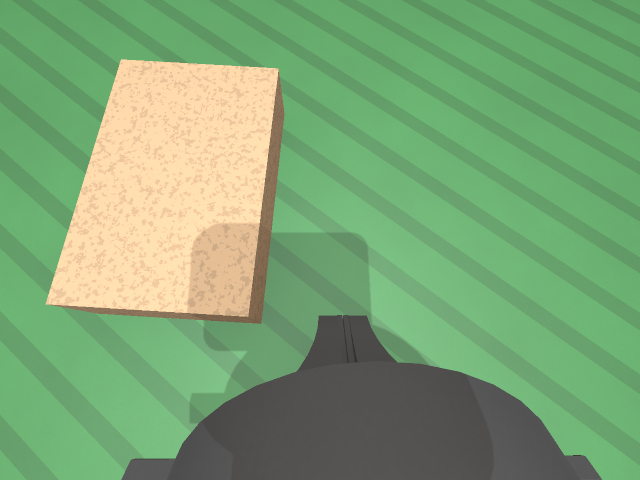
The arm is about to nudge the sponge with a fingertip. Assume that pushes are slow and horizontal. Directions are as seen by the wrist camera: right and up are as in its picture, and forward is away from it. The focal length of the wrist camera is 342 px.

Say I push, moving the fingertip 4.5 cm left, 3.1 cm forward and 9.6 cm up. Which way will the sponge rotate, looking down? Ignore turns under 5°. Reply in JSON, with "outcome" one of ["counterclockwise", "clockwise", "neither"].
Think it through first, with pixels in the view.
The push goes from (342, 319) to (239, 94).
In the view, it goes mostly up.
The center of mass is at (189, 189).
The push's line passes right of the center of mass.
Pushing up, right of the center of mass, turns it counterclockwise.
Answer: {"outcome": "counterclockwise"}

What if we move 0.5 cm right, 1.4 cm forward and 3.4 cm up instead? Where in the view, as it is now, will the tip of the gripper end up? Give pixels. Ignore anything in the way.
(352, 227)

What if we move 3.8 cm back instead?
(352, 353)
